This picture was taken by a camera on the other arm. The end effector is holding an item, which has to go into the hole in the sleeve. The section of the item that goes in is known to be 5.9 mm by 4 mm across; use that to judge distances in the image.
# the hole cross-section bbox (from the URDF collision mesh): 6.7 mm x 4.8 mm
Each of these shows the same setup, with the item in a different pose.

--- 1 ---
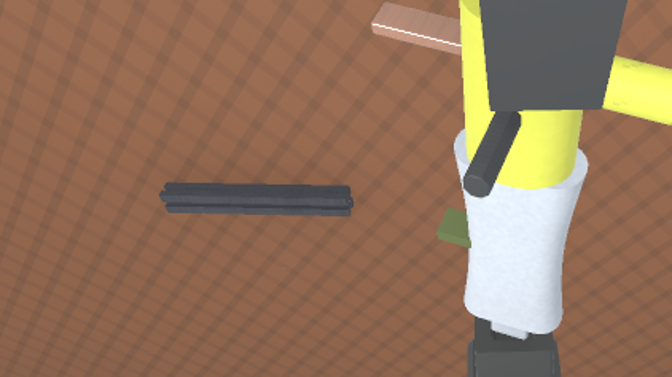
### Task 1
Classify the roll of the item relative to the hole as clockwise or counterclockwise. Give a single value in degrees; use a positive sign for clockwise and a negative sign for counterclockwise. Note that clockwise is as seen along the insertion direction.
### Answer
20

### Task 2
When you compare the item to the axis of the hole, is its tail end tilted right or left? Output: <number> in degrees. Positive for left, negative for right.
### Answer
-2

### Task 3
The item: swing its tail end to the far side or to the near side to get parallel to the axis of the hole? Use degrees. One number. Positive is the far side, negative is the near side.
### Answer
17

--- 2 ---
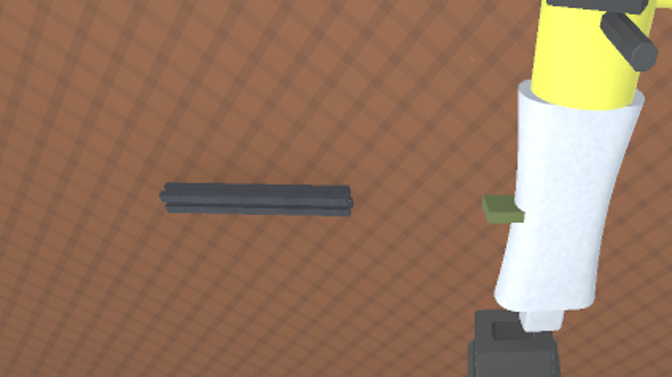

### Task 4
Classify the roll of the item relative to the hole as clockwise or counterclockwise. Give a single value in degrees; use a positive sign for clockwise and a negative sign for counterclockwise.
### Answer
-10

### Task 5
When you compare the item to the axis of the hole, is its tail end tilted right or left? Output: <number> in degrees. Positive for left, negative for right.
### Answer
-7

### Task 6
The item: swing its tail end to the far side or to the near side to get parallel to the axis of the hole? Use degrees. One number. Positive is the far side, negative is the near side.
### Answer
-1

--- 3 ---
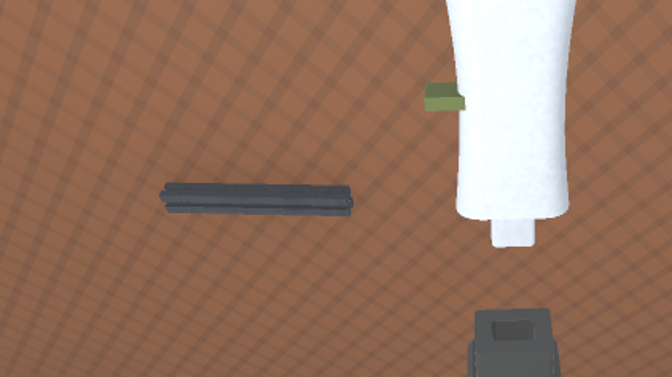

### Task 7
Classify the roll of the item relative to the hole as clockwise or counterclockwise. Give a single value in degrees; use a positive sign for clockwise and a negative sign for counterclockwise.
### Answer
0

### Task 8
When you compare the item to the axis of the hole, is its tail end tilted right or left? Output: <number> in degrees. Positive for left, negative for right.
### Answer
0

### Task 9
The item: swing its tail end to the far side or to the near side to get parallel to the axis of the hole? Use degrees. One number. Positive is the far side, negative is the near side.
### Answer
0

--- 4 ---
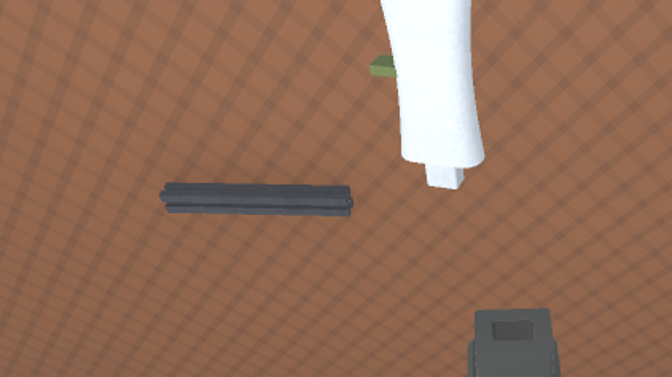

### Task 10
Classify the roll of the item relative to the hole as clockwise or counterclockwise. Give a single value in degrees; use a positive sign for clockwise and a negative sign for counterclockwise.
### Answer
19

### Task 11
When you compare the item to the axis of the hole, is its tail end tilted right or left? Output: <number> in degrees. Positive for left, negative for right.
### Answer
1

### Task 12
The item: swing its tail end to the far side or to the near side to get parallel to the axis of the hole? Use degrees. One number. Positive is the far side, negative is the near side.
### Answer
2

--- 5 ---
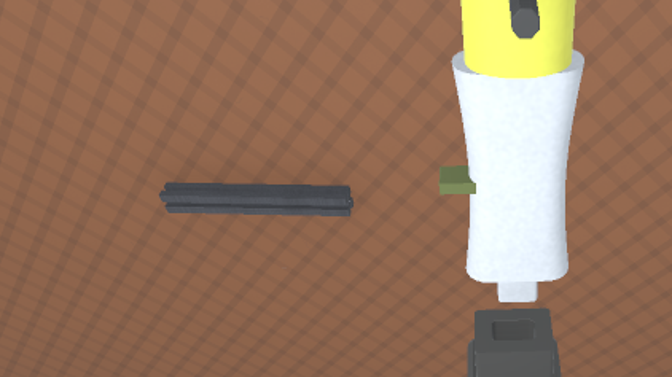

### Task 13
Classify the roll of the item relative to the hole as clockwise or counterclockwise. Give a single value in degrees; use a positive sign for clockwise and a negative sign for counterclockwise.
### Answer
0

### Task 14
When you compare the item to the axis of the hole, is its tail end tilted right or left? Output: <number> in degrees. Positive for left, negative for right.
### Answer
0

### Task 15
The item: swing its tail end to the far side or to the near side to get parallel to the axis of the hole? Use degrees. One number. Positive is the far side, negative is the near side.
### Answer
3

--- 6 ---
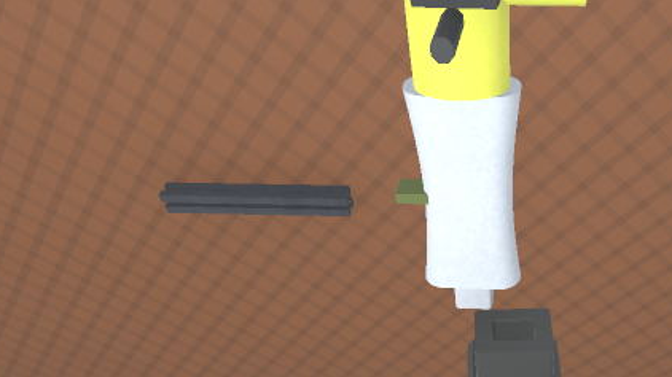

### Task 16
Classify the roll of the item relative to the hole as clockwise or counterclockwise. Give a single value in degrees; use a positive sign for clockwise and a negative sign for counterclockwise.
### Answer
5

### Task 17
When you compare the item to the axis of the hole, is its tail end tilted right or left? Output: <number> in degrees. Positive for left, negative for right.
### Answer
0

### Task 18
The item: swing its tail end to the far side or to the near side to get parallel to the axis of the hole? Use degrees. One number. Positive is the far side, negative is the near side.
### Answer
0

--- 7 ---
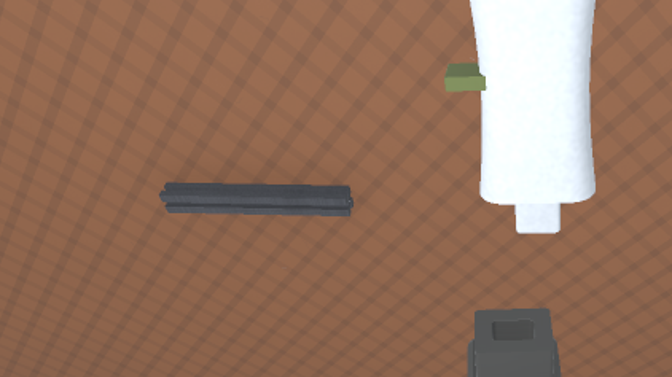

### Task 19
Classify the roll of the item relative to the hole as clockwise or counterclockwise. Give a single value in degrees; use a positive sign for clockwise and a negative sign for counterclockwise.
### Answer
5

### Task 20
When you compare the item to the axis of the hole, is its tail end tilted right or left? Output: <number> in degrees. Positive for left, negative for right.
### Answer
3

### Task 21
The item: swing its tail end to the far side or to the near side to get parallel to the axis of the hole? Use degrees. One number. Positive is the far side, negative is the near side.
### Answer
-1
